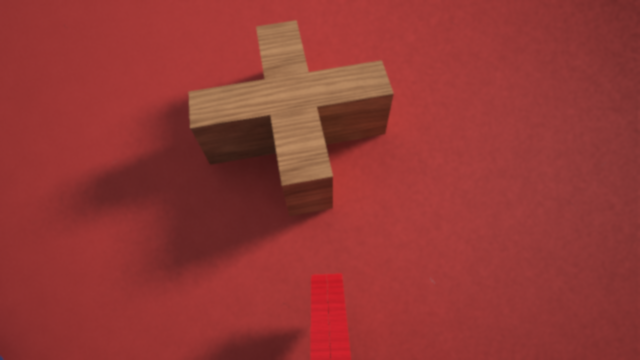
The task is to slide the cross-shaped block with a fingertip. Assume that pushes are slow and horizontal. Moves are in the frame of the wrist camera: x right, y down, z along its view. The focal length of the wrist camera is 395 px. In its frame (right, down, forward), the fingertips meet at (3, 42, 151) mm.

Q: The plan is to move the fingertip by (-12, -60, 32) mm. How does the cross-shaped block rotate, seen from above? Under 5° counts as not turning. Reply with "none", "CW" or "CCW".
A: none

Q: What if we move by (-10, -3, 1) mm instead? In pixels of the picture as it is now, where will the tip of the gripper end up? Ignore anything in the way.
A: (301, 280)

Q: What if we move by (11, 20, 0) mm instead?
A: (356, 342)
